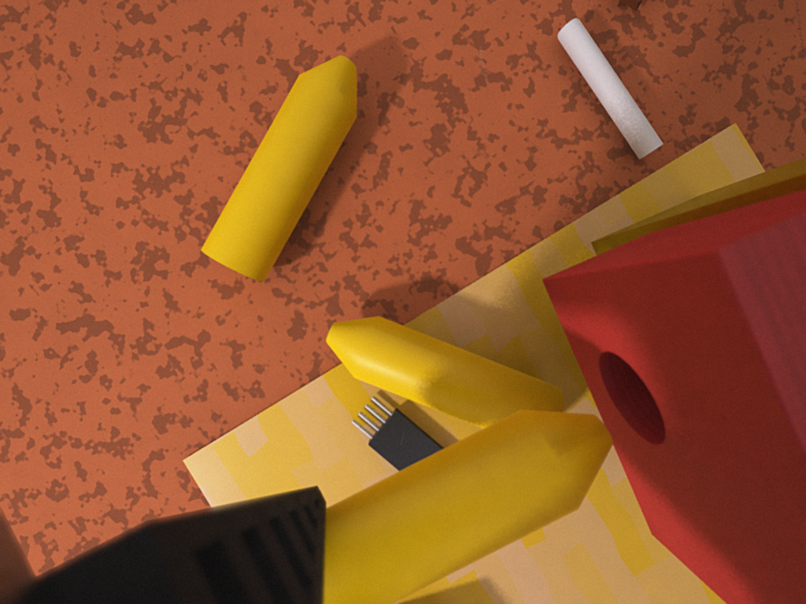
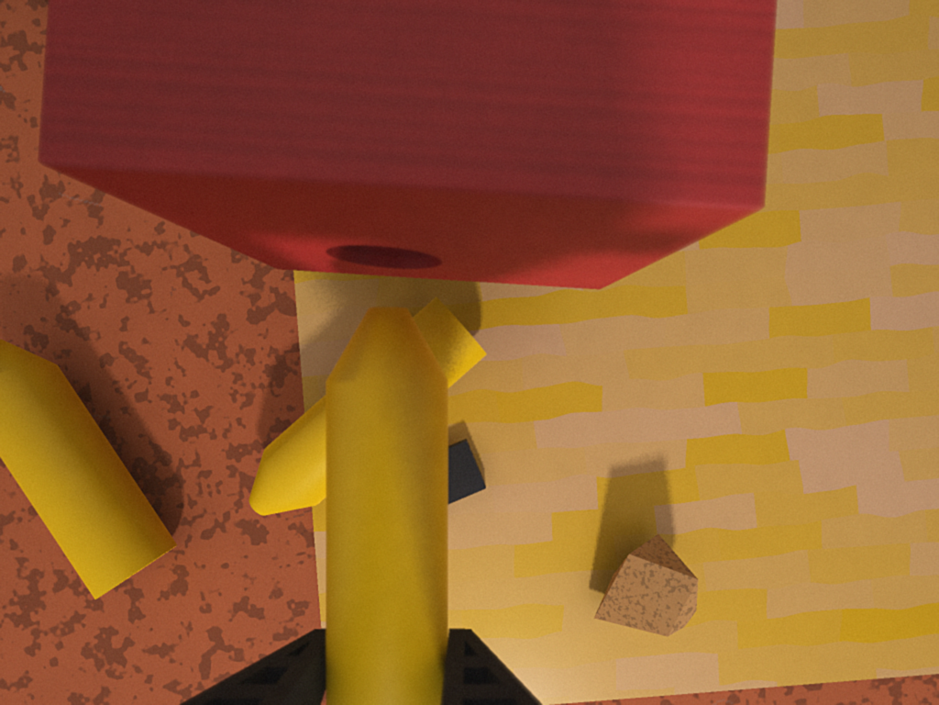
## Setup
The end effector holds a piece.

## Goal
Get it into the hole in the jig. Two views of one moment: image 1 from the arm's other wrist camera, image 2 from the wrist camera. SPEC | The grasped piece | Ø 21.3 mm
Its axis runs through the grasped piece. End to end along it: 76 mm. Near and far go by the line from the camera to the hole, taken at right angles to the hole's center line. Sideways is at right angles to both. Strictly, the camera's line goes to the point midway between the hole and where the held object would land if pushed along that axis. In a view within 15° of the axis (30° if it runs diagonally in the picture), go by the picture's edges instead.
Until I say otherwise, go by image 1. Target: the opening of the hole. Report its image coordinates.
[629, 396]

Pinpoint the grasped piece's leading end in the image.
[602, 429]

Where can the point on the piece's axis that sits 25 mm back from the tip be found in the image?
[494, 483]

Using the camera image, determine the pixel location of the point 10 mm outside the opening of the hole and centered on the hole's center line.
[587, 414]

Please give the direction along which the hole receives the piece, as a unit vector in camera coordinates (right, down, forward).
[0.92, -0.40, 0.00]

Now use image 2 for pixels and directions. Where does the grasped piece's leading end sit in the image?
[388, 308]

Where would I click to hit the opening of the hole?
[385, 258]

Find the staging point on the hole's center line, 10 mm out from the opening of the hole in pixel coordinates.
[382, 311]

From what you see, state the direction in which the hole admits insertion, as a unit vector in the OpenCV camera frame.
[0.06, -1.00, 0.00]

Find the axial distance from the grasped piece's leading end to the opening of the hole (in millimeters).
9.8

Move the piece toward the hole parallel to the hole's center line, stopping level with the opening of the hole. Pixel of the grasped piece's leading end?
[391, 253]

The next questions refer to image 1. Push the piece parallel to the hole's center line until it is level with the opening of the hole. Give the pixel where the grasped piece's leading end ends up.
[645, 410]

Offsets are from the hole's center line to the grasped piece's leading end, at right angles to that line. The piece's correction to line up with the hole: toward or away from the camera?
Away

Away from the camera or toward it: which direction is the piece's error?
Toward the camera.

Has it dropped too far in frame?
Yes

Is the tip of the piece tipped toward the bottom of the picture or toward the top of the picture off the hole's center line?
up

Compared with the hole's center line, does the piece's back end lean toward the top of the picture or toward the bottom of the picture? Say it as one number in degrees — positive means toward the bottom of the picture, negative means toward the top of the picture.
3

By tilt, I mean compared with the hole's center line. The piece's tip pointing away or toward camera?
toward
